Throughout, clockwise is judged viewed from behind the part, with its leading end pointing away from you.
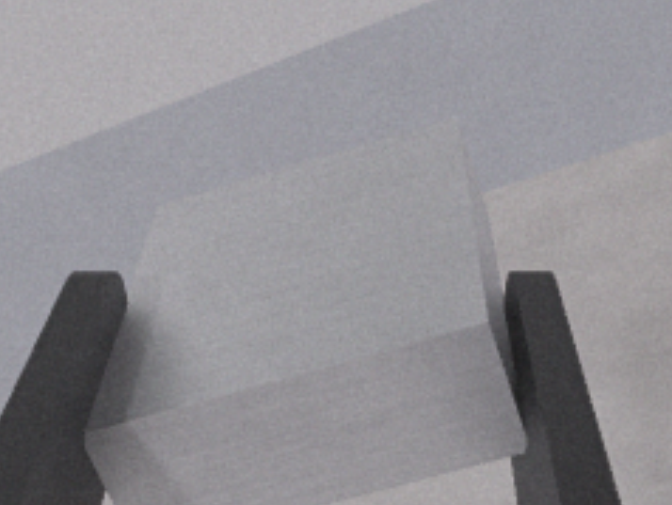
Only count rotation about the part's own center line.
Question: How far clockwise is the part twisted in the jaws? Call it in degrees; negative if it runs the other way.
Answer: -17.9
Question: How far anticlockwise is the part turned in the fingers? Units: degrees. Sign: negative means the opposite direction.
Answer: 17.9
